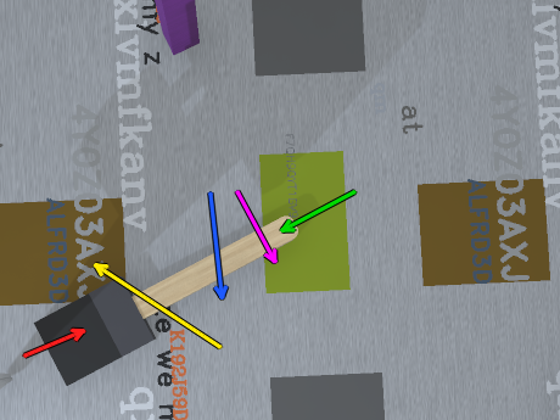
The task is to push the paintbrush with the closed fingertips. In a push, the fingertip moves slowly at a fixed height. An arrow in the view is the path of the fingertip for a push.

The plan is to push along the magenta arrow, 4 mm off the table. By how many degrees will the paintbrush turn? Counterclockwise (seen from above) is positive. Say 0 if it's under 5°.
-12
